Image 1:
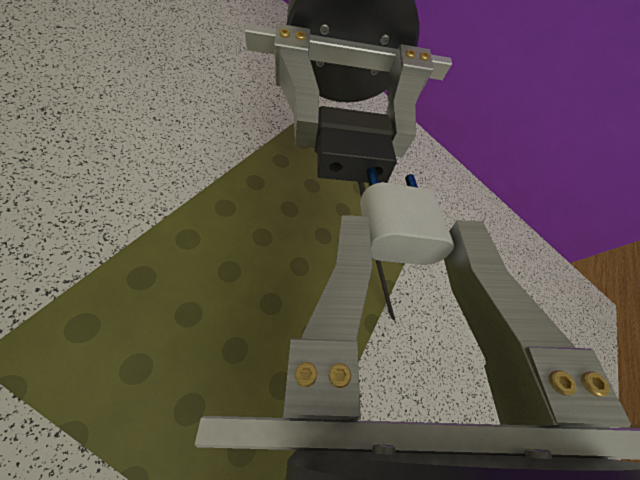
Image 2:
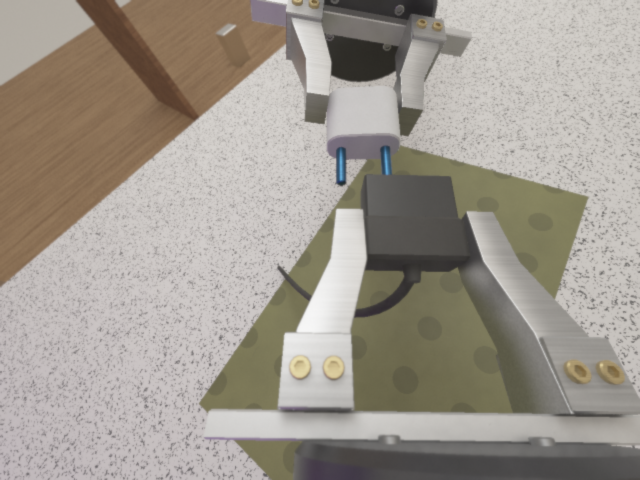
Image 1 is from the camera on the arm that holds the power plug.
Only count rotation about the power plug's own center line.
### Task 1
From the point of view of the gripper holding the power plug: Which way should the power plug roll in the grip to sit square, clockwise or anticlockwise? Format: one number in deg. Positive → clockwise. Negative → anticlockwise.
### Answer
-11
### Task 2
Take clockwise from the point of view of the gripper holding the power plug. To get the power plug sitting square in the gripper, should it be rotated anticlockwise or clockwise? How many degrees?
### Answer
anticlockwise, 11°
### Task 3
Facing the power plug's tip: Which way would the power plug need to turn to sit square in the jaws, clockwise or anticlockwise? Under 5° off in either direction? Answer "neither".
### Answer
clockwise
